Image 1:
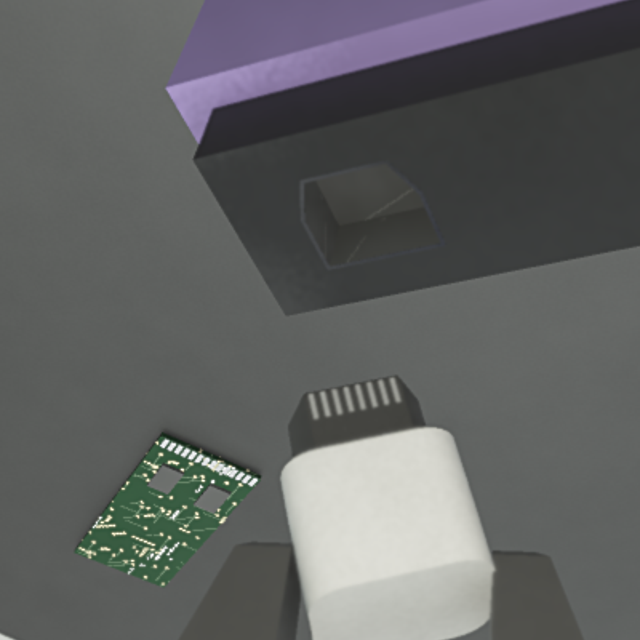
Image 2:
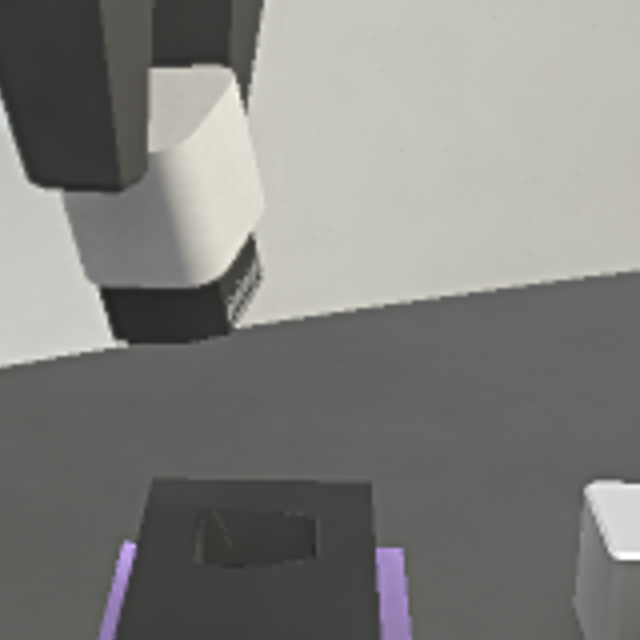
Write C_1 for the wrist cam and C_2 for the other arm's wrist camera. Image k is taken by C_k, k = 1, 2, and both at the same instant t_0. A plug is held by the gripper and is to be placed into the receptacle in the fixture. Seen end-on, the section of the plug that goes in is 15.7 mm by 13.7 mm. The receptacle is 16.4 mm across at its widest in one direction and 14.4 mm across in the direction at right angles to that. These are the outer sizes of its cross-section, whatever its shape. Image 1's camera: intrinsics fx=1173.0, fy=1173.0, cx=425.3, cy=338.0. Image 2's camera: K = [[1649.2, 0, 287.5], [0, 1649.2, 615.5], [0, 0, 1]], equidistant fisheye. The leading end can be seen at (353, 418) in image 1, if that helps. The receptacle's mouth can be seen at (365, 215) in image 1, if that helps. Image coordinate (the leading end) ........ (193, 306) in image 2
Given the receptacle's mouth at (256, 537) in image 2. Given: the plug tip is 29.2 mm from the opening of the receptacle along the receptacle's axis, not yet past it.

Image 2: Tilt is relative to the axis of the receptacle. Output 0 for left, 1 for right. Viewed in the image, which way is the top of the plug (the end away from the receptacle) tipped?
0

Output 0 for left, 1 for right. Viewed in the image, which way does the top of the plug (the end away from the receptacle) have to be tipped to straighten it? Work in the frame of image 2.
1

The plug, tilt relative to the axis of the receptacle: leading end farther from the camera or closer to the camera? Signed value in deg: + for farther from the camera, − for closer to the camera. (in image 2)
+16.4

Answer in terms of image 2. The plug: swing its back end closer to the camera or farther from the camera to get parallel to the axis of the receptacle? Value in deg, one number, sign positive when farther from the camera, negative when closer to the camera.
+16.4

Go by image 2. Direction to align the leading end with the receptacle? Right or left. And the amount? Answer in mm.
right, 7.3 mm

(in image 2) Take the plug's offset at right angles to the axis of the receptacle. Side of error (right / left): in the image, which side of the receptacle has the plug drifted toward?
Left

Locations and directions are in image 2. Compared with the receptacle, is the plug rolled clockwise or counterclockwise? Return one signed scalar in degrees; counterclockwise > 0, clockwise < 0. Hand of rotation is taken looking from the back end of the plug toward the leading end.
-19.2

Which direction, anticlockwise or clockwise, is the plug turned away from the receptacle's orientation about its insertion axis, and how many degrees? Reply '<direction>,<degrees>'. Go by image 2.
clockwise,19.2

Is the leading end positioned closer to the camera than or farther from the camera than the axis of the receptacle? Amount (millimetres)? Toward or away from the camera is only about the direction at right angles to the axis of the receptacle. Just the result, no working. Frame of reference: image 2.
farther, 0.7 mm

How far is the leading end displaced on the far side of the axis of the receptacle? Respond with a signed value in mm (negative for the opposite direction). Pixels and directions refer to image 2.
+0.7

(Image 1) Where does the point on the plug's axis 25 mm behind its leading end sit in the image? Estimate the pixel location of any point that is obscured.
(401, 604)

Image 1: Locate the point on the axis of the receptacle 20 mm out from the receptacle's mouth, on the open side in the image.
(343, 321)

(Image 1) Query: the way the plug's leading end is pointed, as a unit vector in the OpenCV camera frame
[-0.24, -0.75, 0.62]

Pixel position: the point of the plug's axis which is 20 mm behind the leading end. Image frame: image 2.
(154, 157)

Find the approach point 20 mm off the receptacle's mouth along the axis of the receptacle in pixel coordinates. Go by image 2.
(256, 382)

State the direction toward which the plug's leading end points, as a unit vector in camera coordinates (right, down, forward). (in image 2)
[0.18, 0.71, 0.68]

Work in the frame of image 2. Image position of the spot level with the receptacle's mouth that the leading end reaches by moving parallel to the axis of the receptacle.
(196, 535)

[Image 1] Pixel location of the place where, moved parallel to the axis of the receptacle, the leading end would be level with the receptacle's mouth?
(383, 256)
